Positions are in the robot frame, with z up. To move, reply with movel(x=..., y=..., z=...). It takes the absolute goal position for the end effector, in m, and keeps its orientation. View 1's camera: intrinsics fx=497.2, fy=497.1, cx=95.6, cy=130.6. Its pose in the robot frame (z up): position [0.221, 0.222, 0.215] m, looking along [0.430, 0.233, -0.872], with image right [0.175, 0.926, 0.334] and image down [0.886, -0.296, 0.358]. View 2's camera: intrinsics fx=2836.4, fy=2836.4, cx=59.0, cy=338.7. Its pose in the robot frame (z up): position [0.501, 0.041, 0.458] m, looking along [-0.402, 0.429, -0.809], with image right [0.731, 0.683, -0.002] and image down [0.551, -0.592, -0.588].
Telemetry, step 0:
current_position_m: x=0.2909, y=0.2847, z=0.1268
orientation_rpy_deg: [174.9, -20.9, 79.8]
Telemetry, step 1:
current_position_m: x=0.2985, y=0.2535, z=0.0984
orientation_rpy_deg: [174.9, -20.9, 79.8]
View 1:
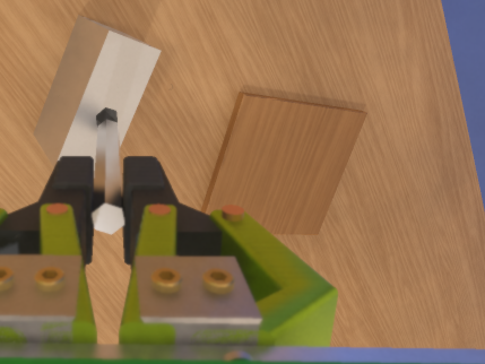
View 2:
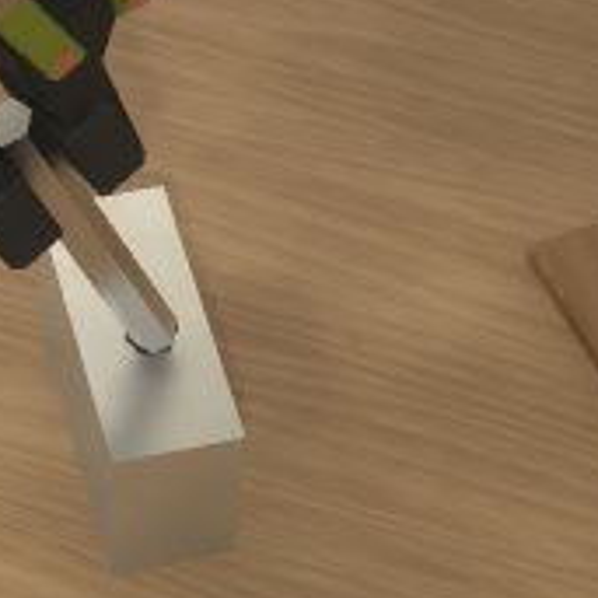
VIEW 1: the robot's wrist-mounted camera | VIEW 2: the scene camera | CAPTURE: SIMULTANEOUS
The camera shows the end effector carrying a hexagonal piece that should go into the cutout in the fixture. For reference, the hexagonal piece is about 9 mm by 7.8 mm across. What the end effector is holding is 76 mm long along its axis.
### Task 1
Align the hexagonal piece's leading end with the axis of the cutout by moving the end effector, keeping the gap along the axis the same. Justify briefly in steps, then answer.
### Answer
Now at x=0.2985, y=0.2535, z=0.0984
Move by x=-0.0025, y=0.0015, z=0.0000
x: 0.2985 - 0.0025 = 0.2960
y: 0.2535 + 0.0015 = 0.2550
z: 0.0984 + 0.0000 = 0.0984
Answer: movel(x=0.2960, y=0.2550, z=0.0984)

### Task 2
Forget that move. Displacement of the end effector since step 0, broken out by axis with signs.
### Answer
x=0.0076, y=-0.0312, z=-0.0284
